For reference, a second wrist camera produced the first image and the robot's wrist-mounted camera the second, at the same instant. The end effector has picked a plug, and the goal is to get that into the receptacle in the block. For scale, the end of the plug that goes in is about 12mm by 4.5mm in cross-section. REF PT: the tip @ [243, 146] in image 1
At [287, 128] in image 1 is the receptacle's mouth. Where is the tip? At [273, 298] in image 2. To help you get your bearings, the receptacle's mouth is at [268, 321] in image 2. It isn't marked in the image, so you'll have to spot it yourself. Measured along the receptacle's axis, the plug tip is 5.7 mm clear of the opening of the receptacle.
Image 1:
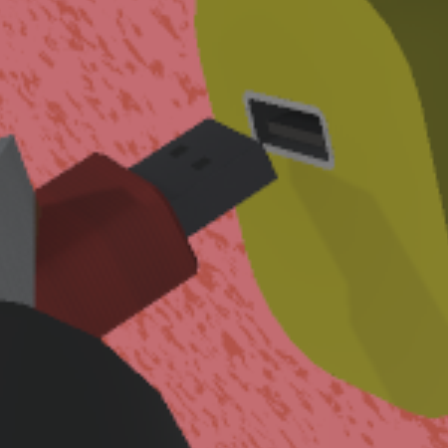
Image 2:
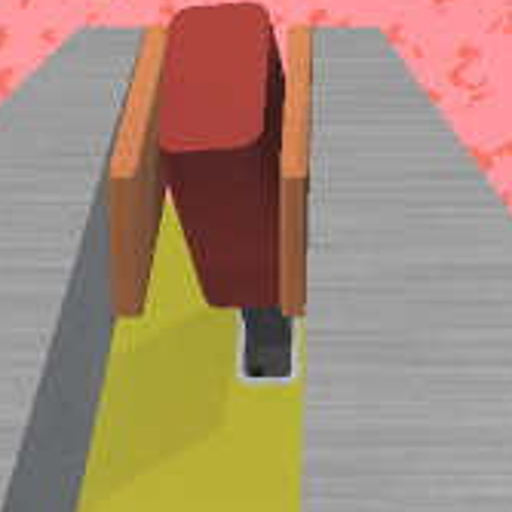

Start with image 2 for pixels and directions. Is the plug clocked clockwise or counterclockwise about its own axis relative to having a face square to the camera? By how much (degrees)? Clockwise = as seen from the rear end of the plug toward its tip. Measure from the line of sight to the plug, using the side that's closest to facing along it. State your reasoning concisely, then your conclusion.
Across its tip, its midline runs from [253, 299] to [294, 296]
Square to the camera, that would run from [254, 304] to [293, 292]
So it's rolled about 15° clockwise
Final answer: clockwise, 15°
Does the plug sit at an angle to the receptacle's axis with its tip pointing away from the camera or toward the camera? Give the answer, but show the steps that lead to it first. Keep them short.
Tip at [273, 298]
30 mm back along its center line: [227, 121]
If it were straight, that would be at [292, 156]
The difference has a component of 31.9 px away from the camera
At about 9.15 px/mm, that's 31.9 / 9.15 = 3.5 mm
Its rear end leans asin(3.5 / 30) = 7° that way, so its tip points toward the camera
Final answer: toward
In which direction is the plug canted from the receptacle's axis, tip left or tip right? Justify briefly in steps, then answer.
Tip at [273, 298]
30 mm back along its center line: [227, 121]
If it were straight, that would be at [292, 156]
The difference has a component of 69.7 px left
At about 10.42 px/mm, that's 69.7 / 10.42 = 6.7 mm
Its rear end leans asin(6.7 / 30) = 13° that way, so its tip points right
Final answer: right
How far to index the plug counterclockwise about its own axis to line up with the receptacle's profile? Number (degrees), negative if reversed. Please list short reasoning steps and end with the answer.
Across its tip, its midline runs from [253, 299] to [294, 296]
Matched to the receptacle, that would run from [253, 299] to [294, 296]
So it's rolled about 0°
Final answer: 0
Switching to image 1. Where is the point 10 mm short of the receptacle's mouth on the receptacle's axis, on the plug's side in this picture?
[210, 163]
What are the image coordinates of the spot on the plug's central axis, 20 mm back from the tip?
[82, 250]
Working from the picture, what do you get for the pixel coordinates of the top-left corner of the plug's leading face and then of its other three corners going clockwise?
[208, 115], [262, 141], [279, 179], [225, 150]
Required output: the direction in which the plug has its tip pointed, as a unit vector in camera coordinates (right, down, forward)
[0.83, -0.50, 0.26]
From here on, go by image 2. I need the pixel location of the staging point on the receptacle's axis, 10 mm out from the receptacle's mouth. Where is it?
[273, 280]
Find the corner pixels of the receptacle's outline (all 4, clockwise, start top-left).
[247, 267], [292, 269], [290, 378], [243, 376]
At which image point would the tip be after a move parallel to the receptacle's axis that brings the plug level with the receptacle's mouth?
[271, 321]
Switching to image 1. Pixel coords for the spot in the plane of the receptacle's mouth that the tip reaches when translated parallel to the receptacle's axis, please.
[286, 126]
